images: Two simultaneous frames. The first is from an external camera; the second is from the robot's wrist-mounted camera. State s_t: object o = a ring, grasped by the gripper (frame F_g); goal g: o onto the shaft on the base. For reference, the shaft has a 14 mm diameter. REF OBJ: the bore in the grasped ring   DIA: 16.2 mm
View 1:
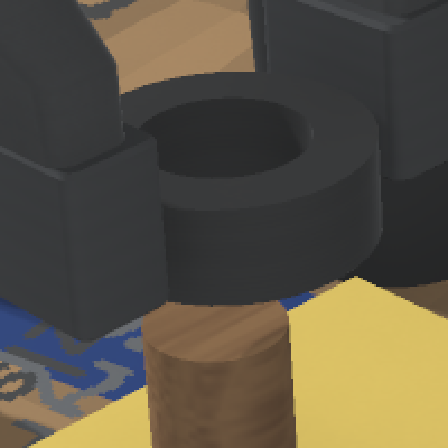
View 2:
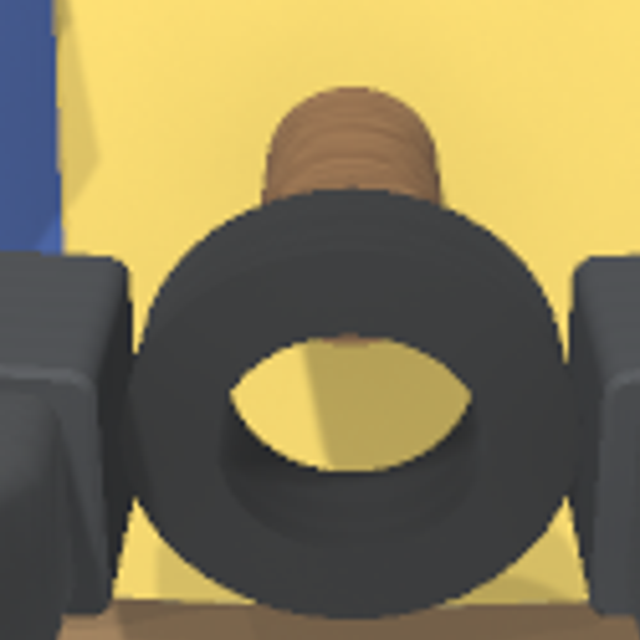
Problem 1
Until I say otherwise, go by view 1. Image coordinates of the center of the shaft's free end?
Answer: (215, 322)
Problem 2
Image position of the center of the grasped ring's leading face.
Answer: (229, 230)
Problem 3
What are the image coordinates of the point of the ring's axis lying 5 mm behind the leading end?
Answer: (226, 181)
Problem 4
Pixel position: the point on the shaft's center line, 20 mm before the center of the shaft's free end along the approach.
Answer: (200, 133)
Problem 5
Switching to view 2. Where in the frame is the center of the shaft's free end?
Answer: (351, 262)
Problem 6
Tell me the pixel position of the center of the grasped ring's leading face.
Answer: (351, 372)
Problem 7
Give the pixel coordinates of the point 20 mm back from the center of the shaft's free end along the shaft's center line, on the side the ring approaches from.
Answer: (349, 402)
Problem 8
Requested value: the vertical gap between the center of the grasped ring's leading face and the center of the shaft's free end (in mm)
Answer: 11.0
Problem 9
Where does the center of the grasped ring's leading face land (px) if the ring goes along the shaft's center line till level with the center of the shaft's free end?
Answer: (351, 298)
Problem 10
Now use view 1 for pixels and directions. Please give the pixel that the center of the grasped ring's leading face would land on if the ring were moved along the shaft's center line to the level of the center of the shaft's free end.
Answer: (237, 333)
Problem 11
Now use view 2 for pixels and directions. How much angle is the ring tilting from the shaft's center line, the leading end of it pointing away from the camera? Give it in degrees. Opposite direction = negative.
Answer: 0
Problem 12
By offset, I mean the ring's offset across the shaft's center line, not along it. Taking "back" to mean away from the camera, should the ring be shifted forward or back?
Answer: forward
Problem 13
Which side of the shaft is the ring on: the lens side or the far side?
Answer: the far side
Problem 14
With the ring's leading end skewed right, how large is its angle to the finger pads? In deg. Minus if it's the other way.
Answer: 0
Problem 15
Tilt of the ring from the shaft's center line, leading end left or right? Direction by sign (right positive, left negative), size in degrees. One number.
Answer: 0
